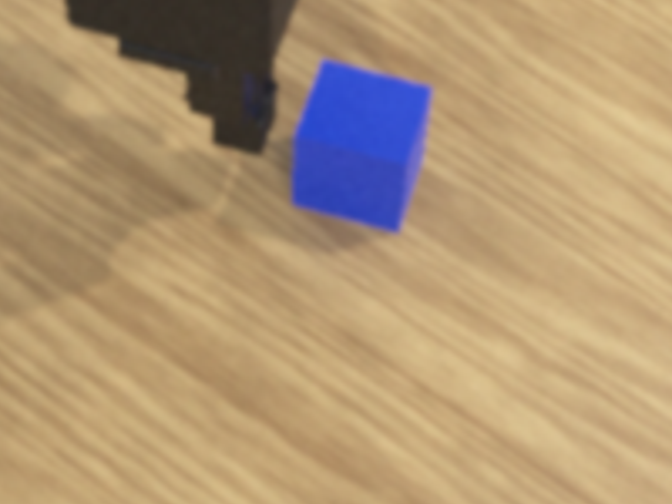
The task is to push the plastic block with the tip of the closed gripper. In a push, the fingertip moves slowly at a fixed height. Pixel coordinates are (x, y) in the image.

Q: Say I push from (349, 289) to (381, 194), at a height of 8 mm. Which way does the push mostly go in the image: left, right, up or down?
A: up

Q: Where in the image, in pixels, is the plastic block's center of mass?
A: (361, 147)

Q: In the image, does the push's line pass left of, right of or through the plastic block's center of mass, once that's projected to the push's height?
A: Right of it

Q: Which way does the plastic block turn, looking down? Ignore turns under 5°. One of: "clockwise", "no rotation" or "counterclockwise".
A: counterclockwise
